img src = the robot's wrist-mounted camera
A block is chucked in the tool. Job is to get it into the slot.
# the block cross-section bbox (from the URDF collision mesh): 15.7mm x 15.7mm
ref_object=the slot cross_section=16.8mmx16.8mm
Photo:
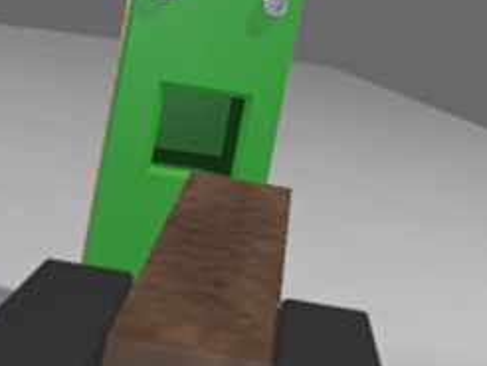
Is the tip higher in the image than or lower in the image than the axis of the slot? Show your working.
Tip at (232, 228), slot at (198, 133)
Gap along the axis ≈ 68.5 mm
Pushed straight in, it lands at (196, 141)
Its miss has a component of 8.2 px down in the image
Scale that way ≈ 4.78 px/mm
Offset = 8.2 / 4.78 = 1.7 mm
=> Lower

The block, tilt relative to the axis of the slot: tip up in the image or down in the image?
Down

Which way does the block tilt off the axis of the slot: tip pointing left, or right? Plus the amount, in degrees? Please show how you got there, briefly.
Tip at (232, 228)
50 mm back along its center line: (203, 333)
If it were straight, that would be at (278, 340)
The difference has a component of 74.7 px left
At about 8.67 px/mm, that's 74.7 / 8.67 = 8.6 mm
Its rear end leans asin(8.6 / 50) = 10° that way, so its tip points right
=> Right, 10°

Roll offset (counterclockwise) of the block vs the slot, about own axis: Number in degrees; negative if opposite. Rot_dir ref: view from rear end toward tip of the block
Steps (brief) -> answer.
Across its tip, its midline runs from (181, 219) to (282, 237)
Matched to the slot, that would run from (181, 219) to (282, 237)
So it's rolled about 0°
=> 0
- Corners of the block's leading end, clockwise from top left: (191, 170), (292, 188), (273, 286), (172, 269)
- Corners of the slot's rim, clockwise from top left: (165, 87), (246, 99), (231, 178), (150, 167)
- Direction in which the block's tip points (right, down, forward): [-0.08, -0.07, 0.99]
